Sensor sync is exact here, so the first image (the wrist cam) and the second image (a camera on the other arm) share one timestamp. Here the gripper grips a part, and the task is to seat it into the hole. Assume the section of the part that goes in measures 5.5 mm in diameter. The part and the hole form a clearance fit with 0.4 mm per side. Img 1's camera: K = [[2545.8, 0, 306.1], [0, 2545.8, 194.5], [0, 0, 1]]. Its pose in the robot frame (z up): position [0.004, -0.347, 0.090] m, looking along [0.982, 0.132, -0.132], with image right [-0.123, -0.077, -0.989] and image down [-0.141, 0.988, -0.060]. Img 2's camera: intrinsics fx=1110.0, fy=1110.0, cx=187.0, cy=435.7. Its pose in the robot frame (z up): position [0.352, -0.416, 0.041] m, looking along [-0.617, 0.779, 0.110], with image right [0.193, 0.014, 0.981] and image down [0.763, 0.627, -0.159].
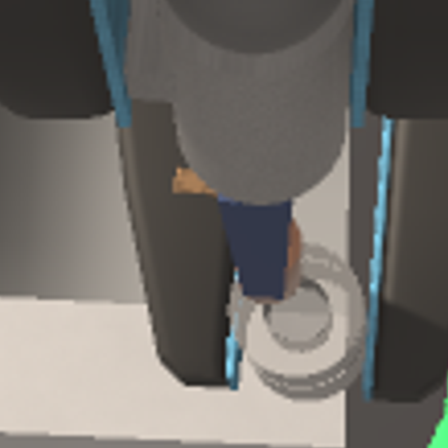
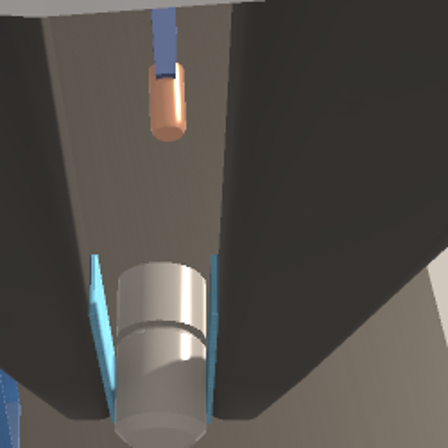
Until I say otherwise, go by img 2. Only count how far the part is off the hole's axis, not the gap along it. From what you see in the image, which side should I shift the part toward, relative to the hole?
The left
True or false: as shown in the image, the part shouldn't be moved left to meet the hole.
False
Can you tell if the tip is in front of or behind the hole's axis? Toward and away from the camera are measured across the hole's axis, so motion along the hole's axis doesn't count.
Behind
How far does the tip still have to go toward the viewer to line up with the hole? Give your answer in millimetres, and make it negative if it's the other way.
1
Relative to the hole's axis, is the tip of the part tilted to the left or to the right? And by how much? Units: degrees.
Right, 3°
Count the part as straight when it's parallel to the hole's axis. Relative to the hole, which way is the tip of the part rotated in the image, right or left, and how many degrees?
Right, 3 degrees
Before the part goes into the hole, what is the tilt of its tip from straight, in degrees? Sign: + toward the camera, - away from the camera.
-6°
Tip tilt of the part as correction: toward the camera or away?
As correction, the tip should be tilted 6° toward the camera.
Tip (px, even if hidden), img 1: (269, 275)
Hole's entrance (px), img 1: (296, 308)
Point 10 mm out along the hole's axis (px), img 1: (290, 293)
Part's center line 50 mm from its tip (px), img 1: (260, 84)
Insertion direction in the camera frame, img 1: [0.05, 0.18, 0.98]
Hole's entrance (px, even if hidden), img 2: (161, 284)
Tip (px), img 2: (168, 133)
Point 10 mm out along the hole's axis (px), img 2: (162, 224)
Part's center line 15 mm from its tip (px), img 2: (165, 48)
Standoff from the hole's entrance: 27 mm
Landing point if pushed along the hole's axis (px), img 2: (167, 287)
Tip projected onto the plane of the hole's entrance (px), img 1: (286, 319)
